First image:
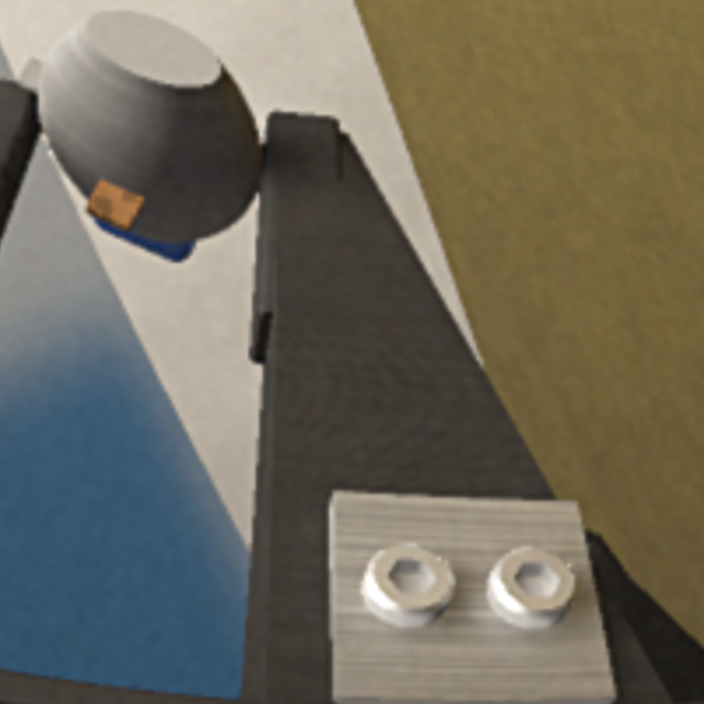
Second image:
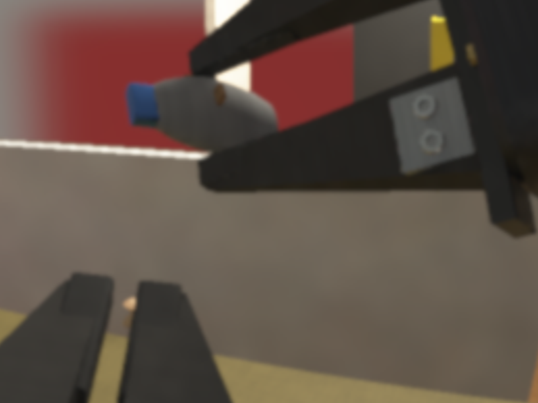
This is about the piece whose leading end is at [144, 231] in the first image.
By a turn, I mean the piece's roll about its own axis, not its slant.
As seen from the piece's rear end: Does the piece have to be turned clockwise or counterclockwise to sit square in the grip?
Counterclockwise

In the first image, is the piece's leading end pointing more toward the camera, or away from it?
Away
